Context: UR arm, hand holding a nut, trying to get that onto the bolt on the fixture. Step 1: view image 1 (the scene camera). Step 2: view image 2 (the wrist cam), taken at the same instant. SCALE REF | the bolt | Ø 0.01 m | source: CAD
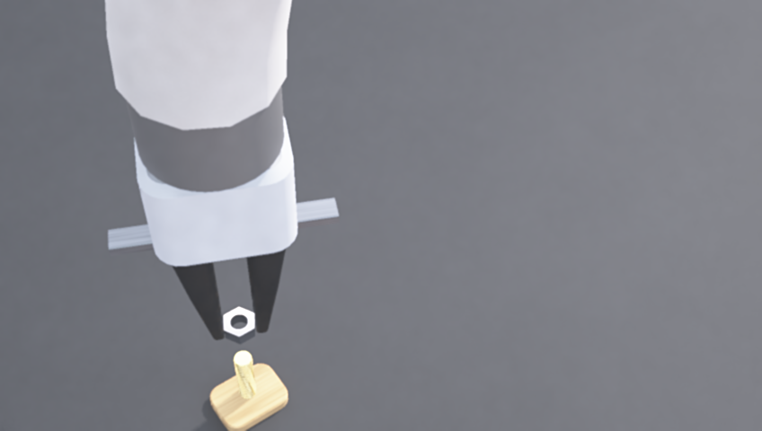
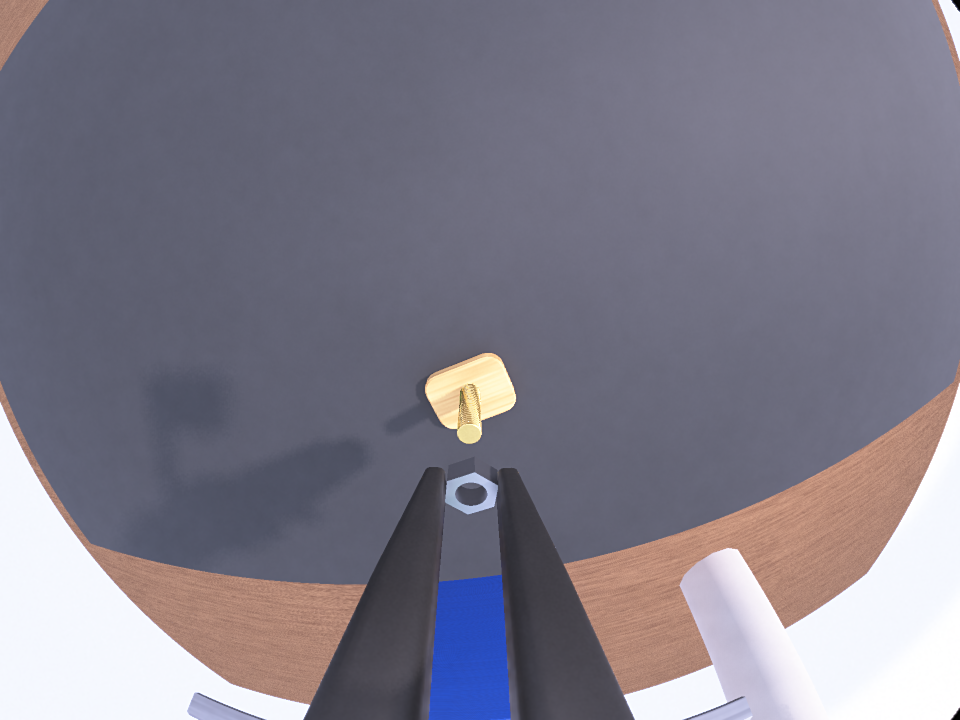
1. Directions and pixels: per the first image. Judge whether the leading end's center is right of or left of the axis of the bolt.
right
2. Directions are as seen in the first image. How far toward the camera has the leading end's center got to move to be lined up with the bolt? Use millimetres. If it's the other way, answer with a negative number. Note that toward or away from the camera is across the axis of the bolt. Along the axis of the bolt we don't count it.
+0.5
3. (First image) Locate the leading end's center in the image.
[240, 330]
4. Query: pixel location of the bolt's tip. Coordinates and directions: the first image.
[242, 358]
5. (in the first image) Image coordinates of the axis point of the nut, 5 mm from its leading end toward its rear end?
[239, 325]
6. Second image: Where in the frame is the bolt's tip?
[469, 434]
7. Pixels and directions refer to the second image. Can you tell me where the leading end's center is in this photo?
[471, 477]
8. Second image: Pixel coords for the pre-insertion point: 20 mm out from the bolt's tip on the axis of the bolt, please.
[468, 465]
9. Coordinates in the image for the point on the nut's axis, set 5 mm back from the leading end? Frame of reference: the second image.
[471, 487]
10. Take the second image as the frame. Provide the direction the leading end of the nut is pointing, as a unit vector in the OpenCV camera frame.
[0.00, -0.37, 0.93]
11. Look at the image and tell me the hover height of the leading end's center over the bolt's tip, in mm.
27.7
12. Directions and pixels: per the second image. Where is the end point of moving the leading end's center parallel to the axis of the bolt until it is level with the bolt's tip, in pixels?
[471, 433]
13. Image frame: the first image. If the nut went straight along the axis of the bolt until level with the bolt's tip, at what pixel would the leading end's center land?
[244, 357]
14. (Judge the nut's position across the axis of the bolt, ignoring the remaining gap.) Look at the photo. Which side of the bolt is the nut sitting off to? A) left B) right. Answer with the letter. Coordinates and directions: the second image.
B
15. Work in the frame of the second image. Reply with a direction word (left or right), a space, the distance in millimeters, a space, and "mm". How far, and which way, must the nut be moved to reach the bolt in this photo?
left 1.0 mm
